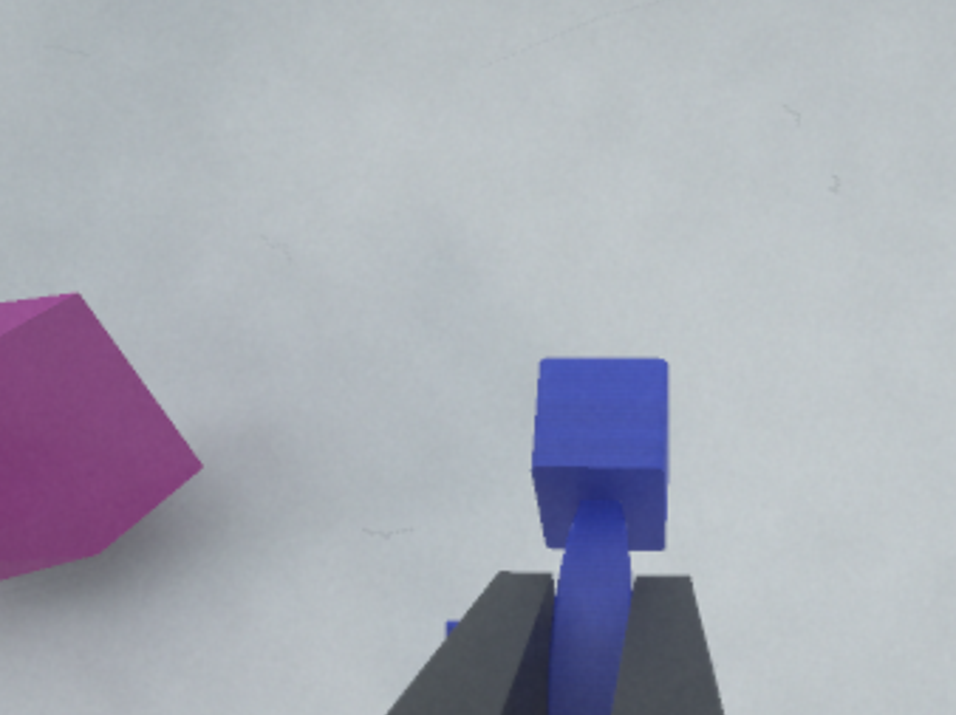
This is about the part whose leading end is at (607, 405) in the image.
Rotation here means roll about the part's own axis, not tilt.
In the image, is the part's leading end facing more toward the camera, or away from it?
away
